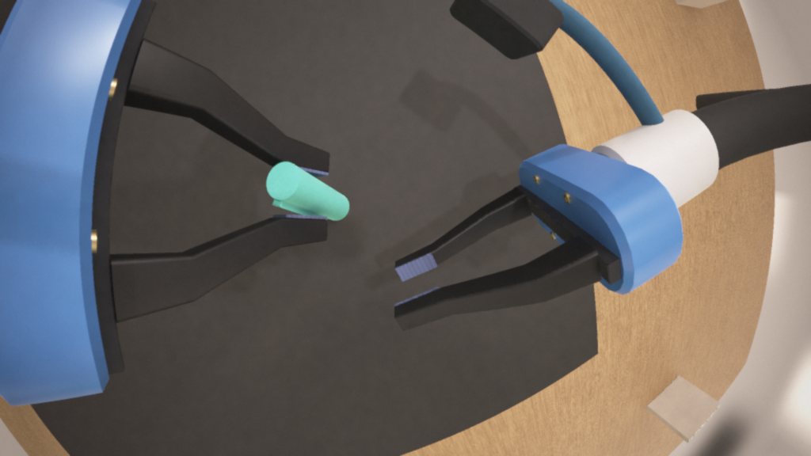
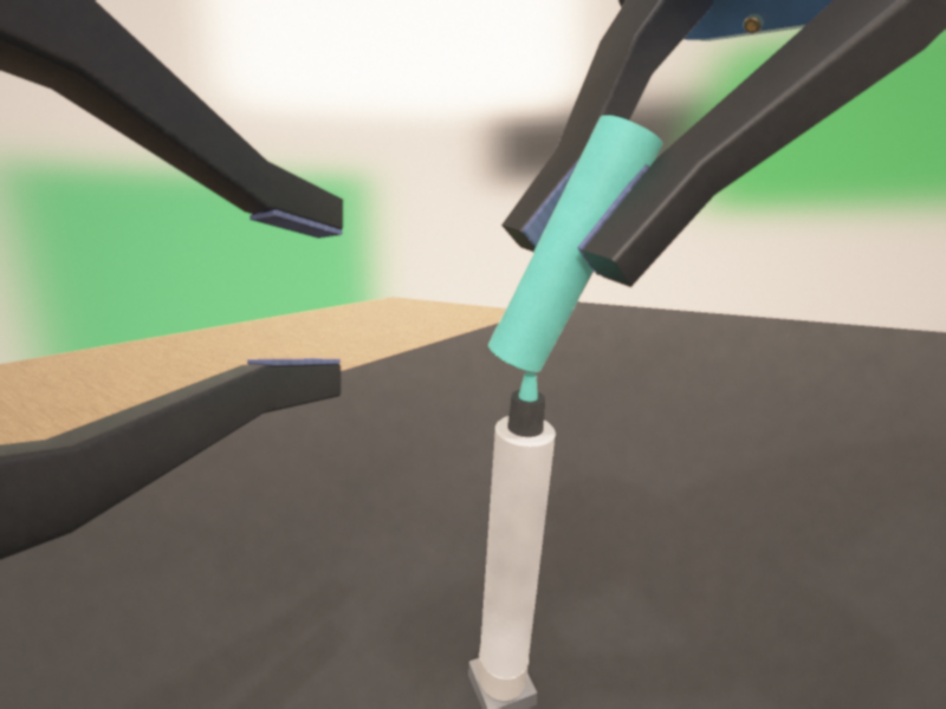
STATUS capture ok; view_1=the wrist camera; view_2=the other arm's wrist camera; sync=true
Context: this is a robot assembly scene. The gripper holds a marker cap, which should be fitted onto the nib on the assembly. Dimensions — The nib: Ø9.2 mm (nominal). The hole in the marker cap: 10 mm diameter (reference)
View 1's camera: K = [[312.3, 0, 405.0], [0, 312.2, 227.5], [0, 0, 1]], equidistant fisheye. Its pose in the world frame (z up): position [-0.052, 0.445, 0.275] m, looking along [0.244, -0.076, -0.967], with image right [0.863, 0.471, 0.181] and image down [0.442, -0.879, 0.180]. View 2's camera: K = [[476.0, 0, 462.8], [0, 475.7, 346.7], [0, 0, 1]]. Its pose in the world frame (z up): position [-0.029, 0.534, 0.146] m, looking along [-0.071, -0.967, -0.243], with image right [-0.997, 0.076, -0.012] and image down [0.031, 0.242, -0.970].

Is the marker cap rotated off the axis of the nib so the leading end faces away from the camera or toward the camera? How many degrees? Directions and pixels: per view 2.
Toward, 6°
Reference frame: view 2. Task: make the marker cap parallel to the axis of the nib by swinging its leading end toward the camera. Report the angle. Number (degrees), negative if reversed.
-6
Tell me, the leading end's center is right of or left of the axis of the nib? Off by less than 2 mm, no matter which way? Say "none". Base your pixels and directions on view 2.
Left
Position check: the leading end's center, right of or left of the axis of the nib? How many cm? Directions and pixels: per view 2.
Left, 0.42 cm
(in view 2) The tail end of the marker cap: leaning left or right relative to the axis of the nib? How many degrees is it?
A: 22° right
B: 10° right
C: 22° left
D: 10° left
A
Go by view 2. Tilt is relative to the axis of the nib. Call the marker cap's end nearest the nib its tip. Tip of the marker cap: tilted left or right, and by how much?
Left by 22°
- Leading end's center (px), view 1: (336, 207)
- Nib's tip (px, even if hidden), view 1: (330, 202)
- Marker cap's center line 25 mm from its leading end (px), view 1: (316, 197)
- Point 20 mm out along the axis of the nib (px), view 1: (328, 201)
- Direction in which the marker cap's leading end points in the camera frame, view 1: [0.15, 0.11, 0.98]
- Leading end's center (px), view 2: (514, 357)
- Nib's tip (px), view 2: (530, 374)
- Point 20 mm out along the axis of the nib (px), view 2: (537, 294)
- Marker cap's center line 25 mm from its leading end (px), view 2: (563, 261)
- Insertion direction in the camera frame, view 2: [-0.03, 0.93, 0.36]
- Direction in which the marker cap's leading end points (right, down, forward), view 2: [-0.41, 0.86, 0.29]
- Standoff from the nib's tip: 0.43 cm
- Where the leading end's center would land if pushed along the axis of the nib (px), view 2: (512, 373)
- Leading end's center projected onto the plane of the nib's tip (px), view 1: (336, 207)
